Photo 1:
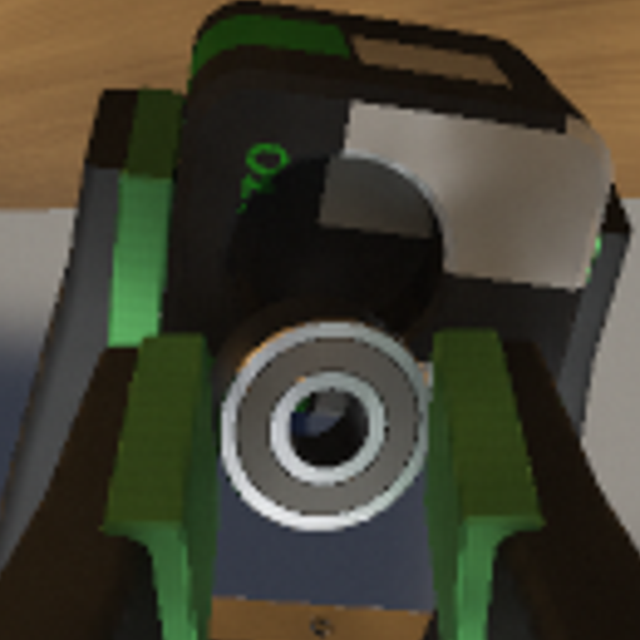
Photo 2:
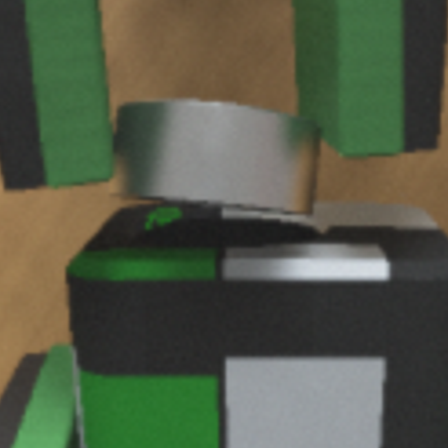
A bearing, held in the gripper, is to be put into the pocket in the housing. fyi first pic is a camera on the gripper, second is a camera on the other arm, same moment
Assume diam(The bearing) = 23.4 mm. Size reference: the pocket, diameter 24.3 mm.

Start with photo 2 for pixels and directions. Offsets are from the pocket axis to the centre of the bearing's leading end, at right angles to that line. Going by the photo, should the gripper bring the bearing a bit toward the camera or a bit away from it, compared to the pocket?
A bit away from the camera, 14.1 mm.
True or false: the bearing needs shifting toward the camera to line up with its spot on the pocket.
False
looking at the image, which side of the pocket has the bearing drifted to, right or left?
left
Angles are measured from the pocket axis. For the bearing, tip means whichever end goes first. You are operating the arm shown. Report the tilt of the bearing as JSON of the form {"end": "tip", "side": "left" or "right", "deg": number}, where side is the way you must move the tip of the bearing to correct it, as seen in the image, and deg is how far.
{"end": "tip", "side": "right", "deg": 7}
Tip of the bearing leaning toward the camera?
Yes
